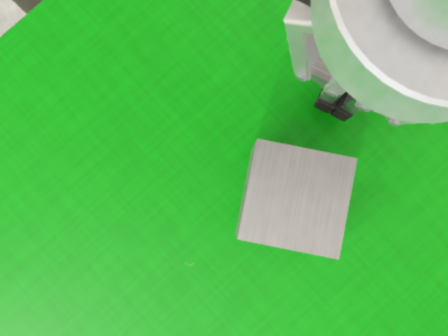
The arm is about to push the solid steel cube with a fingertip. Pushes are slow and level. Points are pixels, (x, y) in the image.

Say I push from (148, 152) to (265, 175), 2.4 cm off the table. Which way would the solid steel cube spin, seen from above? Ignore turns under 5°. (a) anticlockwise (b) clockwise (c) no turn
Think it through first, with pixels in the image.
In the image, it goes mostly right.
The center of mass is at (290, 199).
The push's line passes above the center of mass.
Pushing right, above the center of mass, turns it clockwise.
Answer: b
